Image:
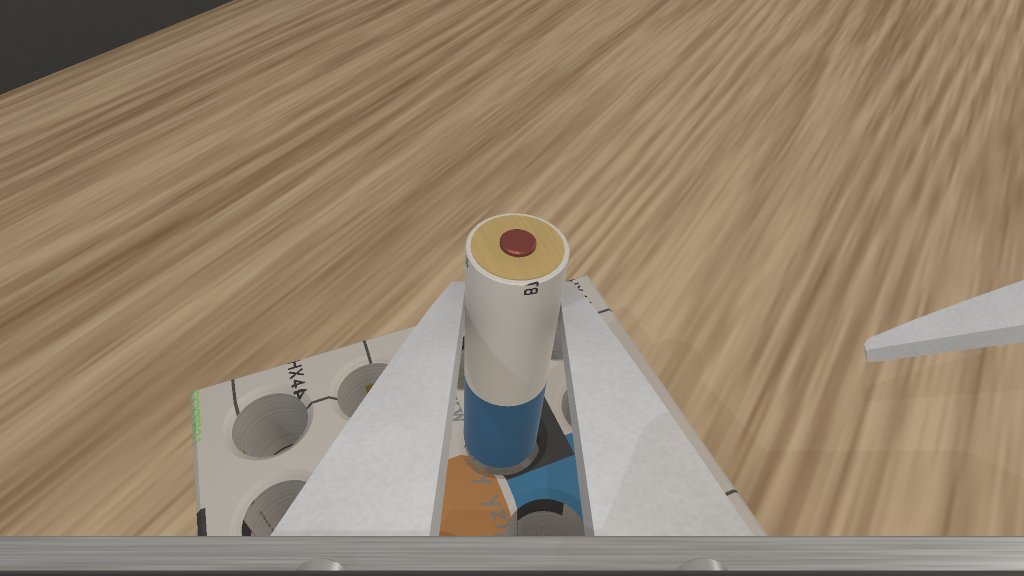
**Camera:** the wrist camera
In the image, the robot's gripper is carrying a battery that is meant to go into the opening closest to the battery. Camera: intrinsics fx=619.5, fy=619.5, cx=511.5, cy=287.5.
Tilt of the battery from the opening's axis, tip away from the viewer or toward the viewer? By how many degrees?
Away, 1°
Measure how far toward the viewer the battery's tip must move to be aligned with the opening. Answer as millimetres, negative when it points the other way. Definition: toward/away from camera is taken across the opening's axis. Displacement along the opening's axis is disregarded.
-4.4
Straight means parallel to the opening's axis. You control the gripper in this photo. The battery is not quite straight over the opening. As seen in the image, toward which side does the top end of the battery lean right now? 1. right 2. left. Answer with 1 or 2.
1
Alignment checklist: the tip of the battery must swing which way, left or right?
right
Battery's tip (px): (500, 434)
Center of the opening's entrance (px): (502, 436)
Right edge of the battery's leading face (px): (536, 434)
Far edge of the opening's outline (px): (501, 404)
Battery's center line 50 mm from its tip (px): (512, 302)
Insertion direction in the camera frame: [0.00, 0.69, 0.72]
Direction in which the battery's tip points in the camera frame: [-0.06, 0.68, 0.73]
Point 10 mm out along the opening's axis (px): (502, 416)
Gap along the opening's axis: 8.3 mm
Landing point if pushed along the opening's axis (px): (500, 451)
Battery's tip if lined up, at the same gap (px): (502, 419)
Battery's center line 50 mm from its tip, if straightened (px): (496, 299)
